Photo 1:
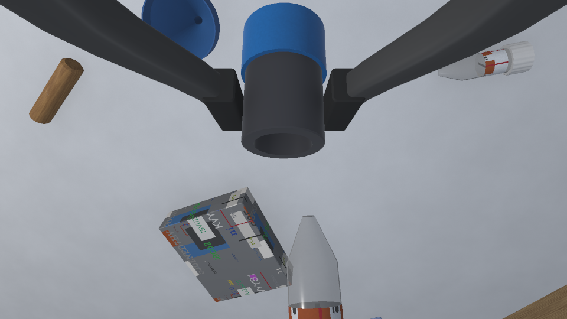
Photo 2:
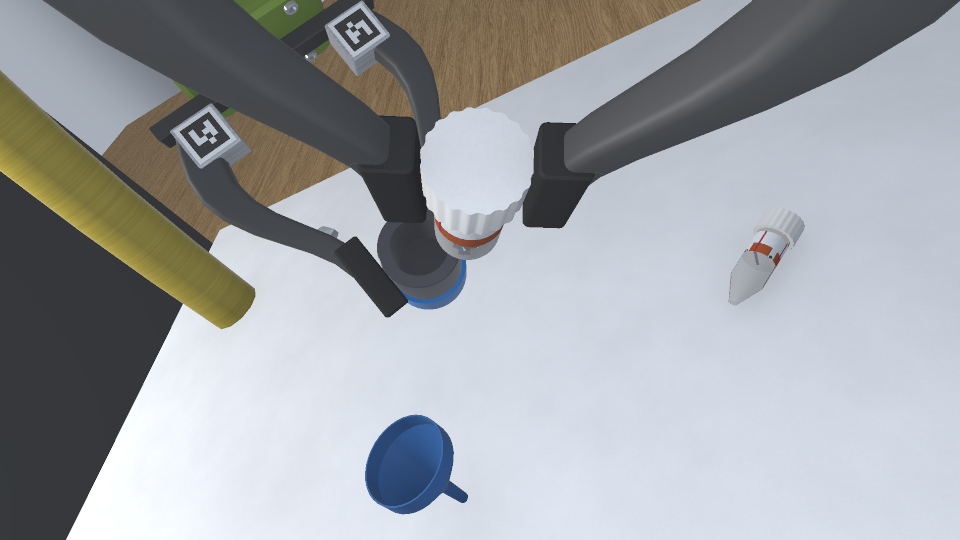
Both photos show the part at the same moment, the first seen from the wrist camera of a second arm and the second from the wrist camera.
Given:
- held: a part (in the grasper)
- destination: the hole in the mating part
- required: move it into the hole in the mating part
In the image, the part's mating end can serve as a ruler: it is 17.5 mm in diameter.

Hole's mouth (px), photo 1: (283, 145)
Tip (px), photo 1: (308, 216)
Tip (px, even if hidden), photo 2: (465, 244)
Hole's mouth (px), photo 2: (418, 246)
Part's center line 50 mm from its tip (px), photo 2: (475, 178)
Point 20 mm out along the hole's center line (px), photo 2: (412, 230)
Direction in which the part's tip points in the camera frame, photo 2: [-0.07, 0.22, 0.97]
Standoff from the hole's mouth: 21.9 mm
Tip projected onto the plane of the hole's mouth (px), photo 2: (465, 260)
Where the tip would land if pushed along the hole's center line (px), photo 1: (307, 158)
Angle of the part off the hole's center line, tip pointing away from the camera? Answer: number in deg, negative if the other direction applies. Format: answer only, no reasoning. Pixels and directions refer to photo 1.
-1.0
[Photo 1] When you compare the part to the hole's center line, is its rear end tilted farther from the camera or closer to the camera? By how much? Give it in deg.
Farther, 1.0°
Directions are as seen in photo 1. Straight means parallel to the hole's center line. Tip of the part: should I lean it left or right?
Right.
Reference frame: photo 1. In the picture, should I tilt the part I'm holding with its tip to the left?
No
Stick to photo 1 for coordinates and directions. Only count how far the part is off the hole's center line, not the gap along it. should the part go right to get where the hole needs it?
no
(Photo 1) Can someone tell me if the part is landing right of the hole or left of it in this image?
It's landing right of it.
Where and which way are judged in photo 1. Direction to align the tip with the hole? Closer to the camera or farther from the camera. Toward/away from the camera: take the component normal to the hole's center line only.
Closer
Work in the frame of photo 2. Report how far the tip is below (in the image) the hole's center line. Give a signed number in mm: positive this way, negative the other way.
4.7
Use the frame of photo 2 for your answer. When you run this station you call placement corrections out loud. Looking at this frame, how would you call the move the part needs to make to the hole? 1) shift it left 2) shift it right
1
